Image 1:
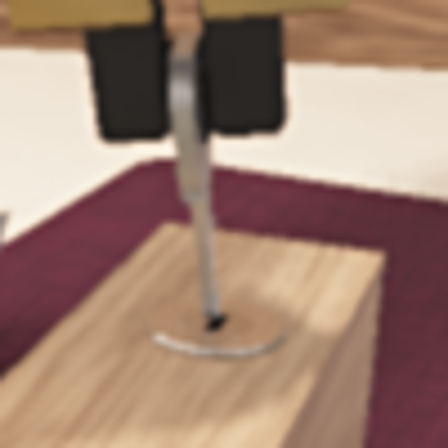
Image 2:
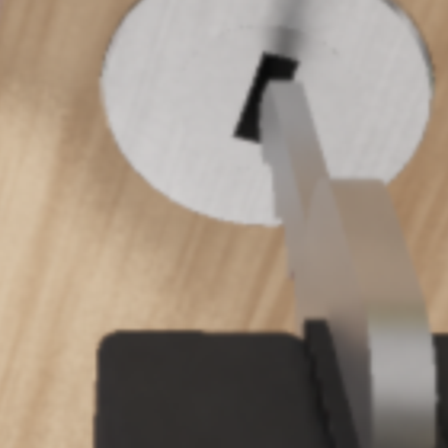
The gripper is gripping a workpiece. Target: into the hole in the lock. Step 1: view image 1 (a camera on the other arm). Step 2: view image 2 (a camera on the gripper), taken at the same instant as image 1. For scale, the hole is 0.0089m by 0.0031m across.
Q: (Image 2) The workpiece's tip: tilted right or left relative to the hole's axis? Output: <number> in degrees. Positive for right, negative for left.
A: -8
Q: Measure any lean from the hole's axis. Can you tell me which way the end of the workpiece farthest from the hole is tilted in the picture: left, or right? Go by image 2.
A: Right
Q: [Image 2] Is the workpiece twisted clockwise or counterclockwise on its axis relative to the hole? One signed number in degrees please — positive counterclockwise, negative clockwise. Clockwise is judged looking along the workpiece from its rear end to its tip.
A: 12
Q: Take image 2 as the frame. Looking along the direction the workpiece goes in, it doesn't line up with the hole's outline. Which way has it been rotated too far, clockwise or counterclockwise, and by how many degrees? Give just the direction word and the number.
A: counterclockwise 12
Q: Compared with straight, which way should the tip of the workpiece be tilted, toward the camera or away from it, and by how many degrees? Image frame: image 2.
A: Toward the camera, 6°
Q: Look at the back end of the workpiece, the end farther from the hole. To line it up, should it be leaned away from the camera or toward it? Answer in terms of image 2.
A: Away
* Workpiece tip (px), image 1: (212, 315)
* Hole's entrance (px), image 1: (216, 323)
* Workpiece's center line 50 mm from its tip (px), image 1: (186, 56)
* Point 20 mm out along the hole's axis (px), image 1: (221, 221)
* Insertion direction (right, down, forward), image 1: [-0.04, 0.90, 0.44]
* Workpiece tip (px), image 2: (276, 109)
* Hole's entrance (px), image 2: (265, 99)
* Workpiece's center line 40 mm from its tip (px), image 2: (356, 417)
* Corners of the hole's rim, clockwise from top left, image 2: (262, 50), (300, 60), (268, 146), (231, 137)
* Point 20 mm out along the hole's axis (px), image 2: (261, 257)
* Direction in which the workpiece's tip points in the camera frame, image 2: [0.01, -0.49, 0.87]
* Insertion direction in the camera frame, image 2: [0.14, -0.58, 0.80]
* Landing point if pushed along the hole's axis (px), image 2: (277, 99)
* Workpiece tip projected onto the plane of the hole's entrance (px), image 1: (211, 322)
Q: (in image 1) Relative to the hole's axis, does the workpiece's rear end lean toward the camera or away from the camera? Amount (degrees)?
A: Toward, 6°
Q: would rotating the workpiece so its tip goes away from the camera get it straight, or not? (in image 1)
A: no
